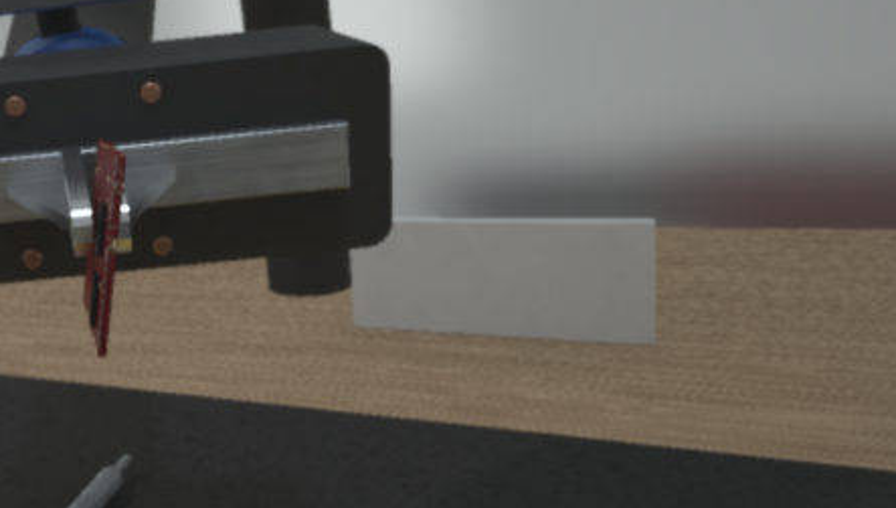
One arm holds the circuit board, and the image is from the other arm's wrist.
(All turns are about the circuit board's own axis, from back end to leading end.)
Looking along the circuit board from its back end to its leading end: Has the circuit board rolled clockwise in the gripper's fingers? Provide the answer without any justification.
no
